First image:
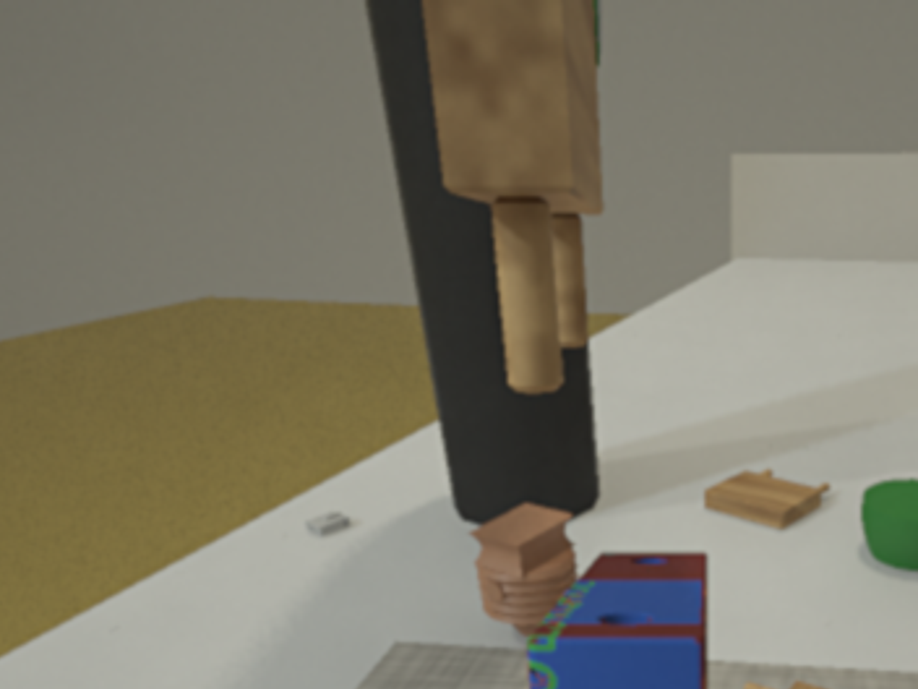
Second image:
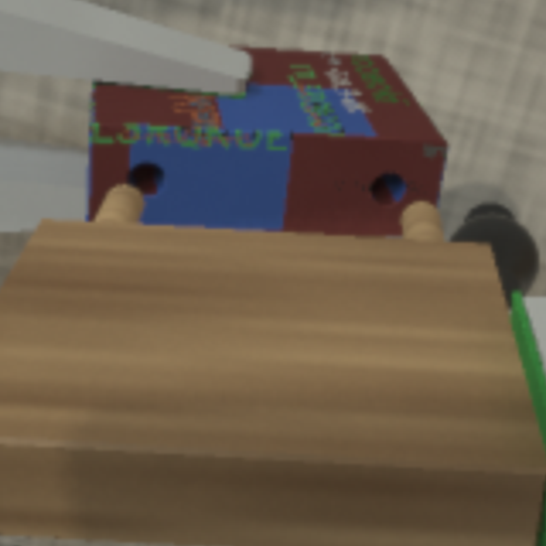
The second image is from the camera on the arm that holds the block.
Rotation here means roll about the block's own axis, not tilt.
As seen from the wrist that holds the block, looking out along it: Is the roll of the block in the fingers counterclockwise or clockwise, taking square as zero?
clockwise
